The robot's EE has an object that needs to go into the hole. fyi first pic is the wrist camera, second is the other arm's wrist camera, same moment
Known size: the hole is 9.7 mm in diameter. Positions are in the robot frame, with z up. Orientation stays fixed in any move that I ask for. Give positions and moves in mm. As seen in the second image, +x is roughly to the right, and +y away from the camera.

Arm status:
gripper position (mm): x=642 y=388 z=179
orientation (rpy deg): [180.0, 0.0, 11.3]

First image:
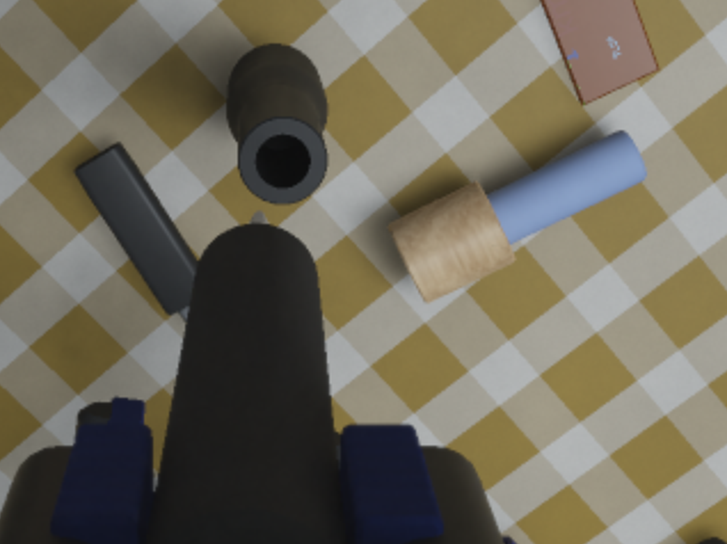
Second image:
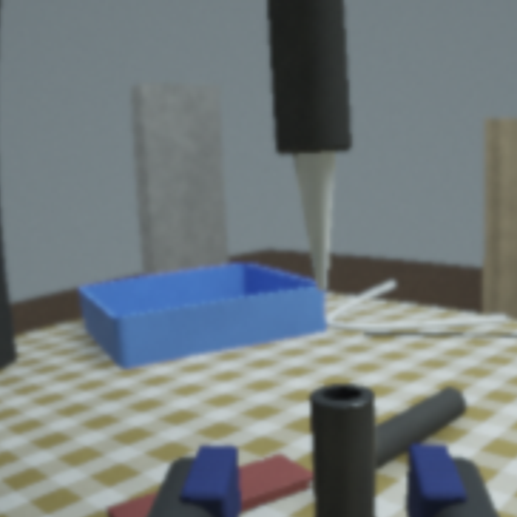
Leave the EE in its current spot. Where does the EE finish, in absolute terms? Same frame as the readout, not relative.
x=642 y=388 z=179
